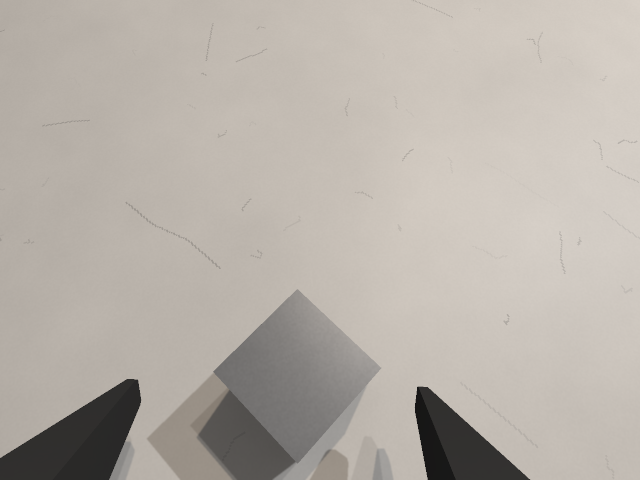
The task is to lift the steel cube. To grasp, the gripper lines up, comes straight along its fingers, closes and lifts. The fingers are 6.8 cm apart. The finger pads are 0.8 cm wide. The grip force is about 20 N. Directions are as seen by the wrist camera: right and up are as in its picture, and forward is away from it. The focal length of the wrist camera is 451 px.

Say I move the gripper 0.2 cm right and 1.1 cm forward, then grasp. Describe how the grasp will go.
It's held firmly, and lifts cleanly.

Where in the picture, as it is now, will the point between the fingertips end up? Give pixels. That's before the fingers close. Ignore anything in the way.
(288, 379)

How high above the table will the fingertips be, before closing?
1.5 cm
